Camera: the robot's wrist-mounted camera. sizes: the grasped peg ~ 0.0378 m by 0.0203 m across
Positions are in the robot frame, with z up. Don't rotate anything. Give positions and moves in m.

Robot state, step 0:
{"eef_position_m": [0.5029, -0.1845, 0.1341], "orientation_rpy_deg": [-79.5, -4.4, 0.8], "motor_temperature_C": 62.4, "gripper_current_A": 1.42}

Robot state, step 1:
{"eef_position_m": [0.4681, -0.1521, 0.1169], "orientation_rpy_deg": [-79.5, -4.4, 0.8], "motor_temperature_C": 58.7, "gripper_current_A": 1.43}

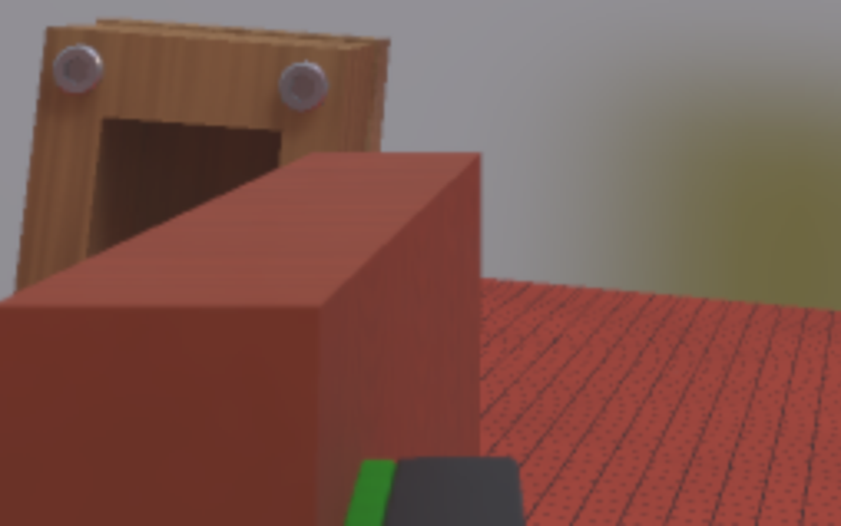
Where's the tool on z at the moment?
0.1169
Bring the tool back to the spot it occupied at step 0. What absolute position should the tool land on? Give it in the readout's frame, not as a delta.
[0.5029, -0.1845, 0.1341]
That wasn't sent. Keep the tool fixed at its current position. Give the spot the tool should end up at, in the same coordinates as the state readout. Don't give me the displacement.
[0.4681, -0.1521, 0.1169]
